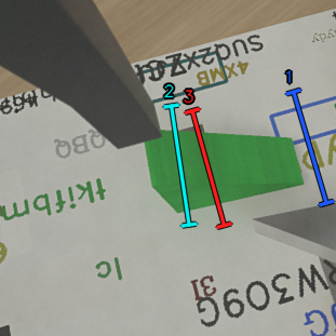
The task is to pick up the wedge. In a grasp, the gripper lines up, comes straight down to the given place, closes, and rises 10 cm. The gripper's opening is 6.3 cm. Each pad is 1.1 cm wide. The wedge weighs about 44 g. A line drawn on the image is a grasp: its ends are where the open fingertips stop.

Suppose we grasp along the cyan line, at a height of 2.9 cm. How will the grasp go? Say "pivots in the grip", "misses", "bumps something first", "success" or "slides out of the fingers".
success
